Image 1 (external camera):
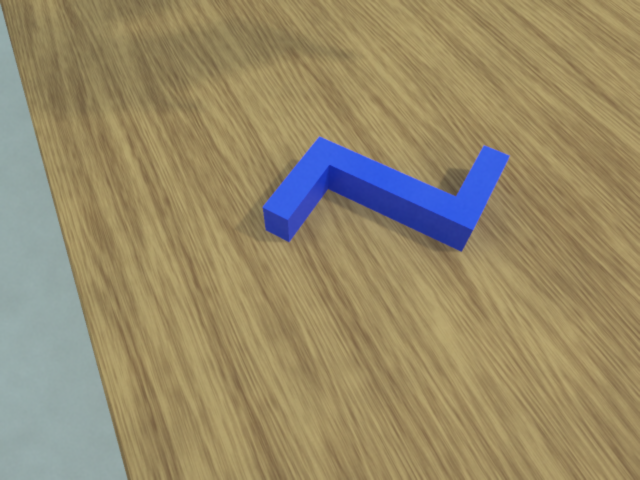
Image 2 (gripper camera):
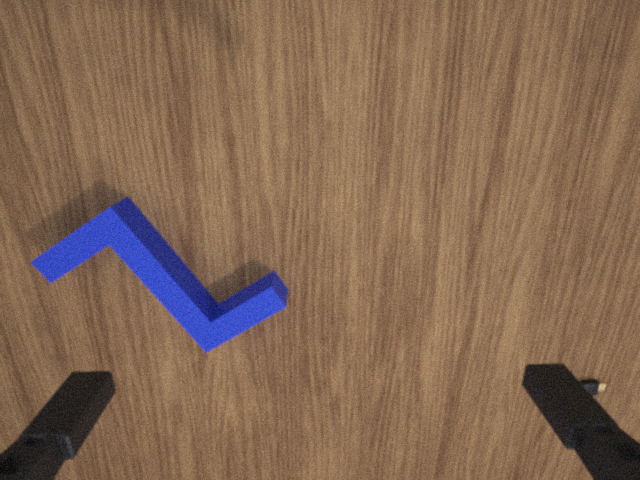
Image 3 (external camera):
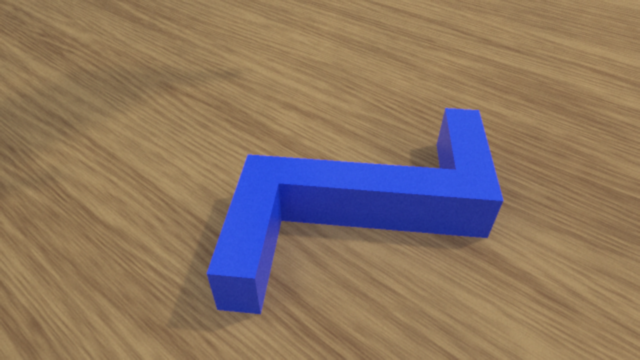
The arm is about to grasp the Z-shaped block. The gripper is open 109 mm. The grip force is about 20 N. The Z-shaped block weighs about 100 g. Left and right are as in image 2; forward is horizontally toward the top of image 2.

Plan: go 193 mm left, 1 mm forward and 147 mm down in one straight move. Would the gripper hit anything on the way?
No.
